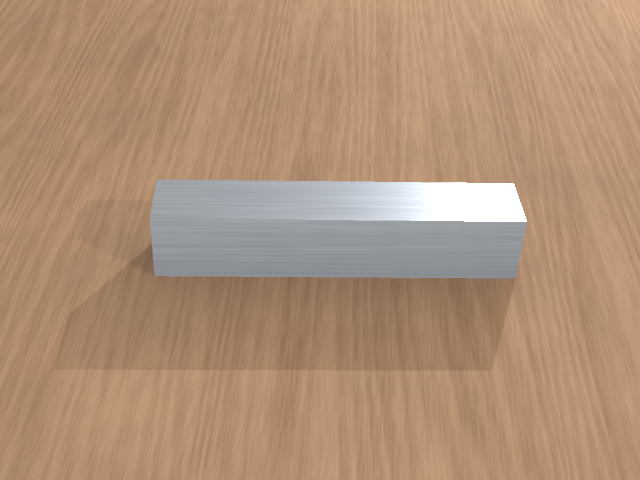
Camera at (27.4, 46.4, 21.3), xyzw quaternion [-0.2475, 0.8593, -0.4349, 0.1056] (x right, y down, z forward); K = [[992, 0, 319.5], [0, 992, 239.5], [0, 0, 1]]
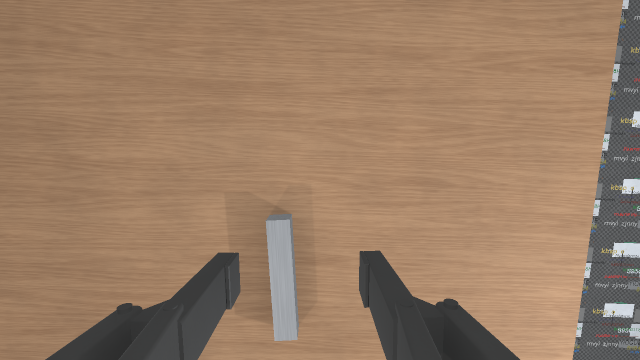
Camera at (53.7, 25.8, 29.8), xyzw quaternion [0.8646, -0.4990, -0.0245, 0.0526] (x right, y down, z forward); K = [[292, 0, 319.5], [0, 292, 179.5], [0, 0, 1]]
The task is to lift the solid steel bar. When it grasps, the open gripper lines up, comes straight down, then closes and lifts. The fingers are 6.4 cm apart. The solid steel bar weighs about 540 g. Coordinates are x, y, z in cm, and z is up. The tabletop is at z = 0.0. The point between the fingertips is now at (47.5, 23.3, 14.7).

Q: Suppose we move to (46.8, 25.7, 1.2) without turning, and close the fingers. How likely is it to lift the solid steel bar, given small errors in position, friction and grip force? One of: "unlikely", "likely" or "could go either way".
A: could go either way

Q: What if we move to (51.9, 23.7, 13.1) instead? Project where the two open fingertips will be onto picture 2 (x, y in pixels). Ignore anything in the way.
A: (278, 192) and (389, 191)

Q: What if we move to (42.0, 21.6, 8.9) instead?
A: (246, 309) and (330, 308)

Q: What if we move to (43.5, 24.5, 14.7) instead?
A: (186, 322) and (303, 321)

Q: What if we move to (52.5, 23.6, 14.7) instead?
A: (281, 188) and (404, 186)
